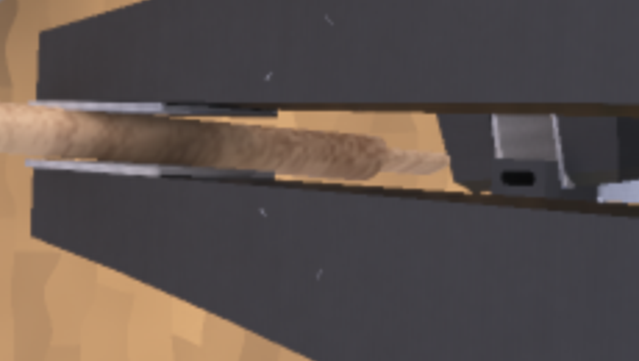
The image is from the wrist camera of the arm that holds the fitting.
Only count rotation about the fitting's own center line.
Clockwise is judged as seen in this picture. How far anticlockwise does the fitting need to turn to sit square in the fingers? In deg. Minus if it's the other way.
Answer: -20
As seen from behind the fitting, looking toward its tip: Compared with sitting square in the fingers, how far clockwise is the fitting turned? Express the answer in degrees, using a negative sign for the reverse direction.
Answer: -20
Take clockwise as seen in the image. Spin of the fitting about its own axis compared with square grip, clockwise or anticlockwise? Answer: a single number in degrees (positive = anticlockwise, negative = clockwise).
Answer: 20
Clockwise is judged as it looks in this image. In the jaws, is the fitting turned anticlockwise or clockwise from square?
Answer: Anticlockwise
